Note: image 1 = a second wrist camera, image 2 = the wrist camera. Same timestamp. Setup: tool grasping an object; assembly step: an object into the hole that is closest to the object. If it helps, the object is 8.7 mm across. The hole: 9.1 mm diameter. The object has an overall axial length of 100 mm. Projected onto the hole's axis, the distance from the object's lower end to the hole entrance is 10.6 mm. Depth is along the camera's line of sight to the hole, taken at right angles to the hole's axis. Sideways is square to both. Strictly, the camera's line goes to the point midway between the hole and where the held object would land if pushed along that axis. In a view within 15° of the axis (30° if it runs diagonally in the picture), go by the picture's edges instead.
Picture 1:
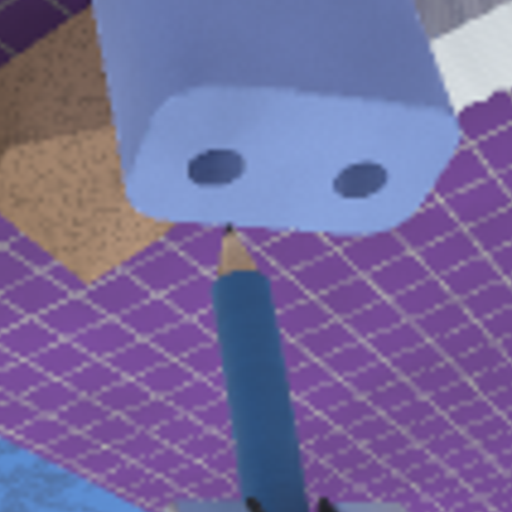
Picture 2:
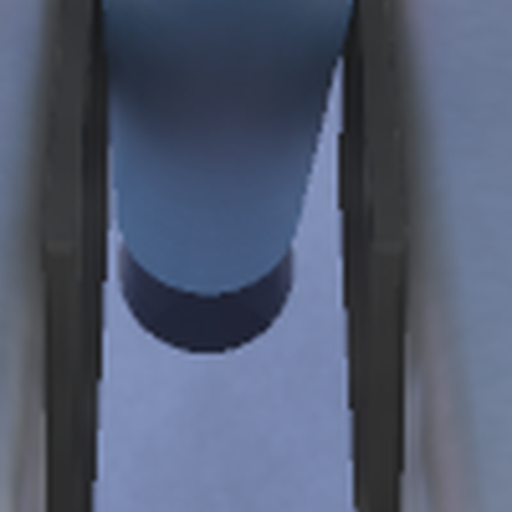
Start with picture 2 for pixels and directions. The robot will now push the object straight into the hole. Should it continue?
Yes. It's lined up and straight, so push it straight in.
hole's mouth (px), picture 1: (216, 168)
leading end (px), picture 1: (228, 224)
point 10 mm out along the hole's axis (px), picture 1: (227, 222)
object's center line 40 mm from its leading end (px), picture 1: (270, 471)
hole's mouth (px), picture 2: (206, 265)
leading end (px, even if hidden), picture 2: (205, 232)
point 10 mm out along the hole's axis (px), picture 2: (205, 232)
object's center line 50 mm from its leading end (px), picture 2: (221, 53)
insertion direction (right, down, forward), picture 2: [0.00, 0.27, 0.96]
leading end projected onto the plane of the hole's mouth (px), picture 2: (206, 267)
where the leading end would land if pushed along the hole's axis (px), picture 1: (216, 167)
